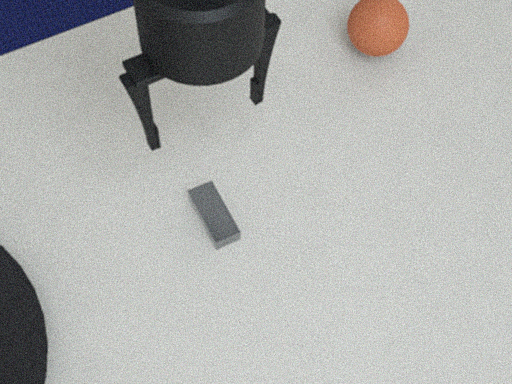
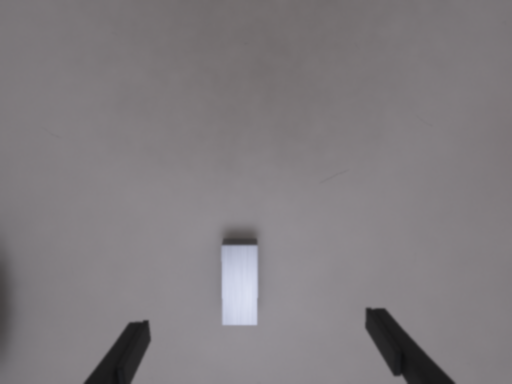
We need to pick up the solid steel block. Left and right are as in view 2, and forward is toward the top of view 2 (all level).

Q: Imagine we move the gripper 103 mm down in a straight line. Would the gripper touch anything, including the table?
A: Yes.
